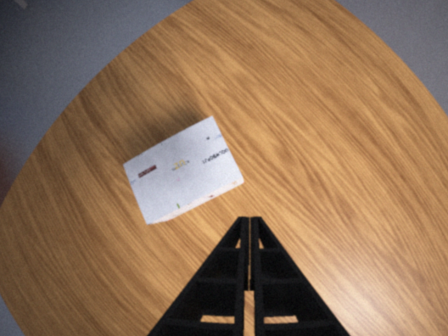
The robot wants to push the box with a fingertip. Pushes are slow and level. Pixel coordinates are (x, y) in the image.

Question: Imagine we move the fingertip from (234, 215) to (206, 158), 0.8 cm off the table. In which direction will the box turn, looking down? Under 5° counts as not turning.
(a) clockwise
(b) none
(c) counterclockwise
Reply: c

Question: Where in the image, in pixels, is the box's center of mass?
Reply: (186, 174)
